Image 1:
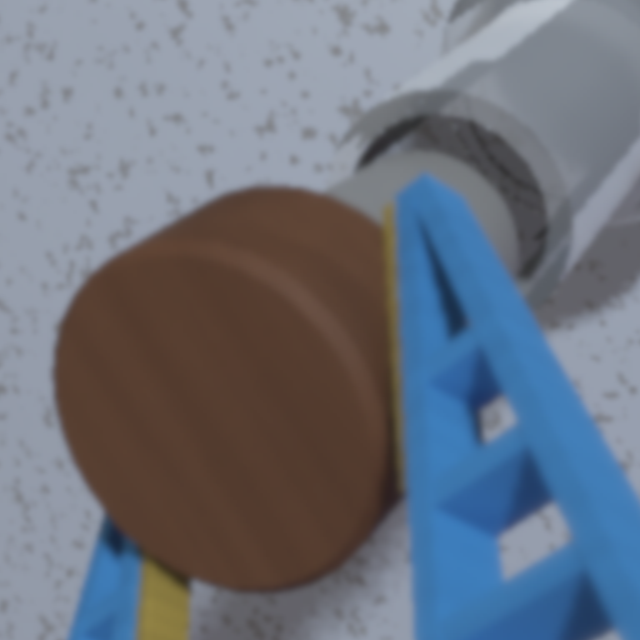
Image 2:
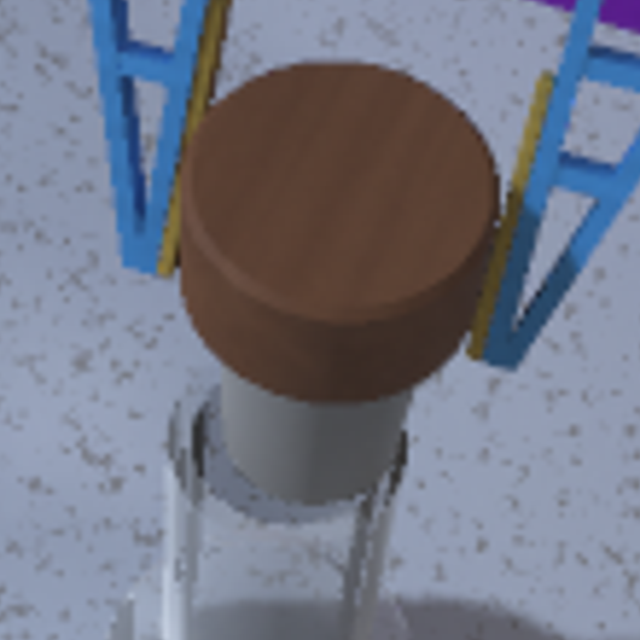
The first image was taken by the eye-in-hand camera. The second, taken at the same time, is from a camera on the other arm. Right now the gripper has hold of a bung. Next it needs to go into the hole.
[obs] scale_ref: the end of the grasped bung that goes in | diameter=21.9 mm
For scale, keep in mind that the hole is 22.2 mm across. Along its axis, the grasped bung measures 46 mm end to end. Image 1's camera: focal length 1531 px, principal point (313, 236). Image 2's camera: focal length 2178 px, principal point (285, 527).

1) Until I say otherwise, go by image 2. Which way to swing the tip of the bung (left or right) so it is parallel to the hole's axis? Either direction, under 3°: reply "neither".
neither

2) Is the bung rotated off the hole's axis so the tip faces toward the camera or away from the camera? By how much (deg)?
2° away

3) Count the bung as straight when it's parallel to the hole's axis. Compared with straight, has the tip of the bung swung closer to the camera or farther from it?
farther
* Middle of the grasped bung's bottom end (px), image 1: (426, 244)
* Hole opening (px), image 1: (445, 215)
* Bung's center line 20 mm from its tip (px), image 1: (345, 310)
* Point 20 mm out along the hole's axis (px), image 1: (373, 285)
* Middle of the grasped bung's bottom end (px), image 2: (311, 426)
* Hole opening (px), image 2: (288, 441)
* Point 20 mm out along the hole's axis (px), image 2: (299, 341)
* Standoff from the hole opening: 3 mm
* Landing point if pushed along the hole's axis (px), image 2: (310, 440)
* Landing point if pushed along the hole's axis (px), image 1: (435, 235)

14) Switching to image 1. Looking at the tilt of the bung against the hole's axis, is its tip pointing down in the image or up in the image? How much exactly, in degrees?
2° down

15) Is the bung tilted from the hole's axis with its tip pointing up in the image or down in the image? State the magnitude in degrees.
2° down
